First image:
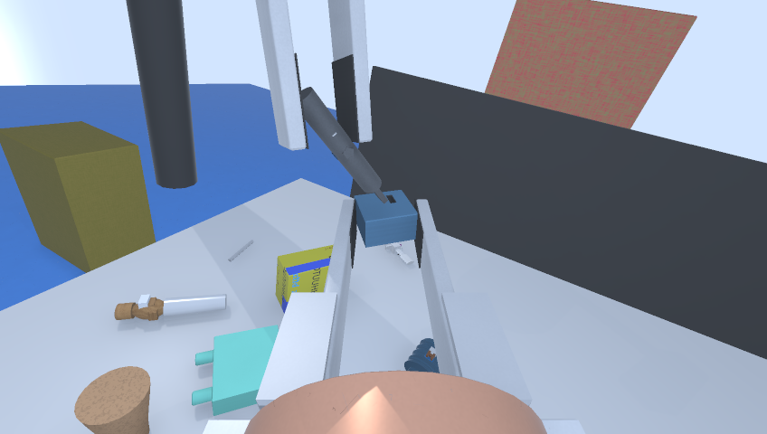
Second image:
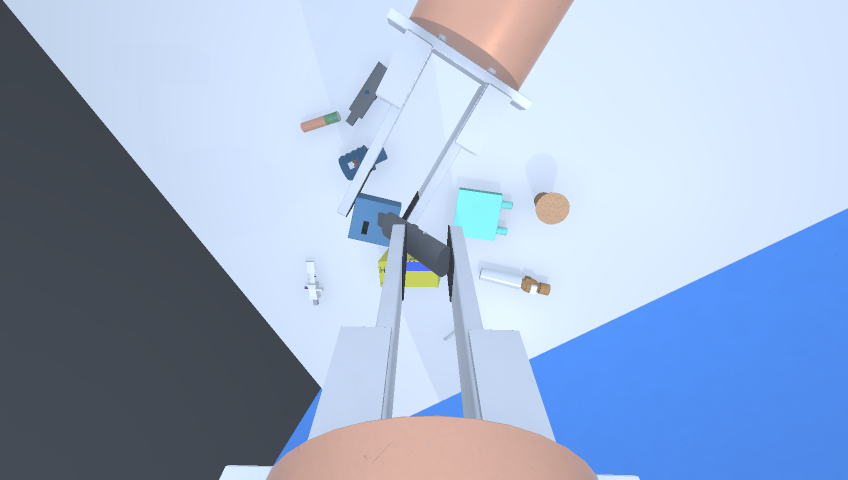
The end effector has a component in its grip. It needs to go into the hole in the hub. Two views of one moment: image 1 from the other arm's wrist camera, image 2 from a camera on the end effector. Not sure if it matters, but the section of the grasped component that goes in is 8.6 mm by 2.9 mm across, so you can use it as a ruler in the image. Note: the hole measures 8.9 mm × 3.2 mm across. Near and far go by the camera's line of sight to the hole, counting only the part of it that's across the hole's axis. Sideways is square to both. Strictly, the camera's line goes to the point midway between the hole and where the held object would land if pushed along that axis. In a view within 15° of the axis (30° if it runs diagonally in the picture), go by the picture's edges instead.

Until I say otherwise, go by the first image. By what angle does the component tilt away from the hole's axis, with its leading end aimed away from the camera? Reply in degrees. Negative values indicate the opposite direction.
12

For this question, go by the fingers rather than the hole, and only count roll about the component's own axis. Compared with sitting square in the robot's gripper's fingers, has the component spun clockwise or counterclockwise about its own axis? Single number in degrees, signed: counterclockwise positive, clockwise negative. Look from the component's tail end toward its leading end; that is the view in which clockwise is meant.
-7

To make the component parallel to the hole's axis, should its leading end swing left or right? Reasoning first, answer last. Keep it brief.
Leading end at (383, 199)
50 mm back along its center line: (328, 129)
If it were straight, that would be at (385, 107)
The difference has a component of 55.8 px left
At about 2.14 px/mm, that's 55.8 / 2.14 = 26.1 mm
Its tail end leans asin(26.1 / 50) = 31° that way, so its leading end points right
Answer: Left

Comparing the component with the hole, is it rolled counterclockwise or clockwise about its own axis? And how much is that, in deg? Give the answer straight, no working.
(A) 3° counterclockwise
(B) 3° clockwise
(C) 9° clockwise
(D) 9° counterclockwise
D

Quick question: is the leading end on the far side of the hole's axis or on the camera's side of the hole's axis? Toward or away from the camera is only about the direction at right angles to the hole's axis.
Camera's side

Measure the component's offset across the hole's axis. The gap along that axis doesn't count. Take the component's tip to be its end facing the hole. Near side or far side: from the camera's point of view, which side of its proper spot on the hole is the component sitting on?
Near side
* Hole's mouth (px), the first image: (391, 198)
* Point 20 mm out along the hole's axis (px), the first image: (392, 168)
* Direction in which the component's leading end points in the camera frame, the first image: [0.52, 0.62, 0.59]
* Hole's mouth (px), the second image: (365, 227)
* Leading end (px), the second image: (379, 218)
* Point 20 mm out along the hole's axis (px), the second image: (361, 236)
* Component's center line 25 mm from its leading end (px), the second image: (399, 231)
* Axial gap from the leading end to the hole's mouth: 7.3 mm
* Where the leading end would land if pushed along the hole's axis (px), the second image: (380, 215)
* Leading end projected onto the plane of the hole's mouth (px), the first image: (382, 210)

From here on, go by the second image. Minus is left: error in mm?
7.1 mm

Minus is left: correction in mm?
-7.1 mm
